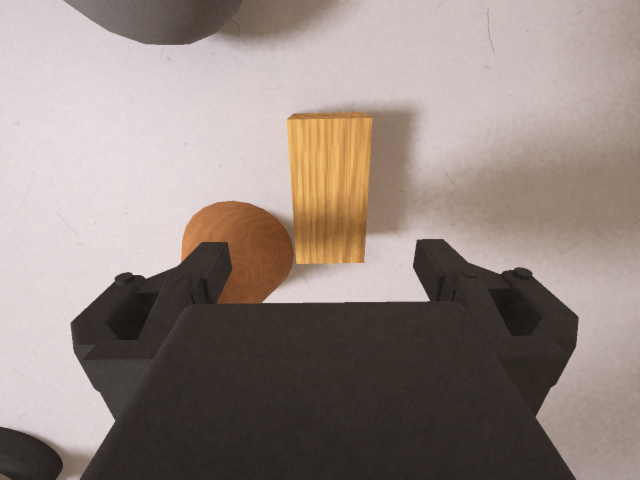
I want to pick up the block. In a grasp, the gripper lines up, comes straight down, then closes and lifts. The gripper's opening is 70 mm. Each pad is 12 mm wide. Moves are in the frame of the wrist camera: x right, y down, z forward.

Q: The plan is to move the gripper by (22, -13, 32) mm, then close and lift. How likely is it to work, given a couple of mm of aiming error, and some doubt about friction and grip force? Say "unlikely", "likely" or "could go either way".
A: could go either way
